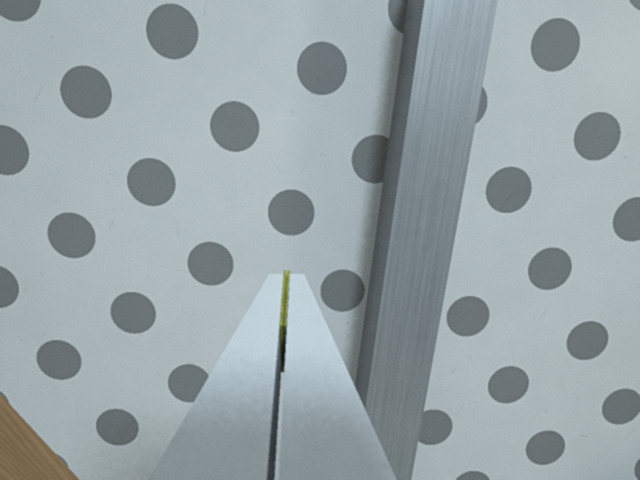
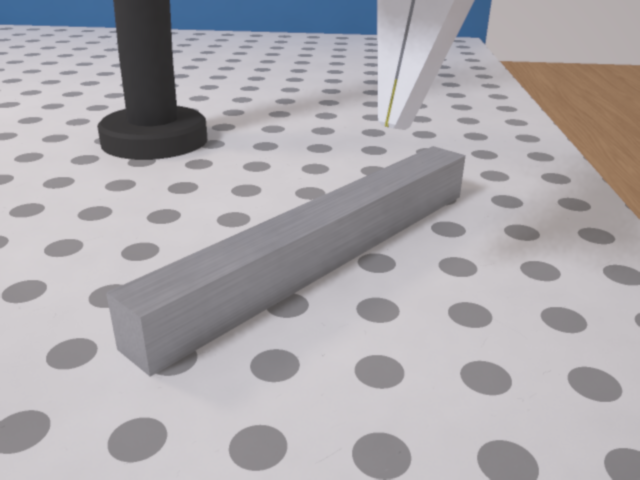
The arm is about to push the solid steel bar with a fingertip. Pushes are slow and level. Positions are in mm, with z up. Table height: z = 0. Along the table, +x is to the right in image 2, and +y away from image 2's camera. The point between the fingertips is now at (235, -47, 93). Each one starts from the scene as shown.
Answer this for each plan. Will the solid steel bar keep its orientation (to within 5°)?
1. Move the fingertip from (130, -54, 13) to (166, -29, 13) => Yes.
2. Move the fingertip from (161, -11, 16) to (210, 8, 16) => Yes.
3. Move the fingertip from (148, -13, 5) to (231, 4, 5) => Yes.
